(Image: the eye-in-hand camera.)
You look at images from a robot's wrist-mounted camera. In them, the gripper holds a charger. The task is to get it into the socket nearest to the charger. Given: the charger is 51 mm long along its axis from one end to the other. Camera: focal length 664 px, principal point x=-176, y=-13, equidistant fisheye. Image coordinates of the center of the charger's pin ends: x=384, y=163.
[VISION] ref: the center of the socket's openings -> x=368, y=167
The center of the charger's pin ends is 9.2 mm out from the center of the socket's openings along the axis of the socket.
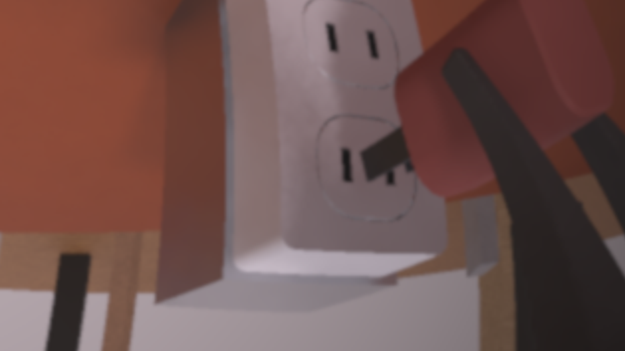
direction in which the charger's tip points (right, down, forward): [0.02, 0.55, 0.84]
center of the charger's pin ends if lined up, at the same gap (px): x=393, y=151
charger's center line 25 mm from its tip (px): x=469, y=110
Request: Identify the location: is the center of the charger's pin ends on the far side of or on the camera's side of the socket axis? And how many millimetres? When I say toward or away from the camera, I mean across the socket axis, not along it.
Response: 4 mm to the camera's side
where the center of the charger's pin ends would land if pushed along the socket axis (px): x=359, y=178
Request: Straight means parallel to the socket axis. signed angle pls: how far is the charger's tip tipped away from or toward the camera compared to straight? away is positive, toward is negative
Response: -4.3°
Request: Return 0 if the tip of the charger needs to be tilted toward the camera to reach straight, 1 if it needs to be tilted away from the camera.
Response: 1
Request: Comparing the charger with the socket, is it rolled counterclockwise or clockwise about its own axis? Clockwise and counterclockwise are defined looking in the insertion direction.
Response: counterclockwise
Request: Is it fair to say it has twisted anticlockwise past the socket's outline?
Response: Yes
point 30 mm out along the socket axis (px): x=456, y=107
